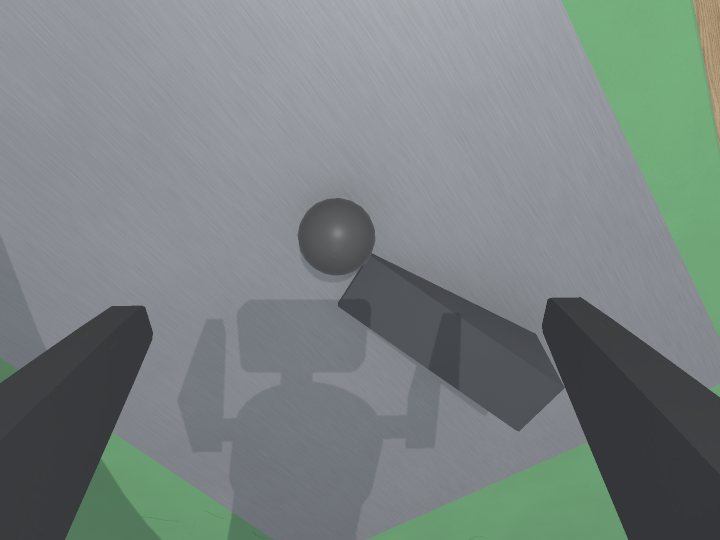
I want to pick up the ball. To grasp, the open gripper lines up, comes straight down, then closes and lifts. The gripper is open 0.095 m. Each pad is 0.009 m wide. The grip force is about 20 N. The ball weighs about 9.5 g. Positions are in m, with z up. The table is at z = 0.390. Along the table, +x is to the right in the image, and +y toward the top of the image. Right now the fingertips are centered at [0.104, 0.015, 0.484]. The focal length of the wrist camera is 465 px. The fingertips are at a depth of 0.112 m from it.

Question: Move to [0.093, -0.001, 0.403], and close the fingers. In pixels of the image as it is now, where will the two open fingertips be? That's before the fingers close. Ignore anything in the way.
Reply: [206, 232] and [439, 227]

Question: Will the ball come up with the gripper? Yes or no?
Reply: Yes
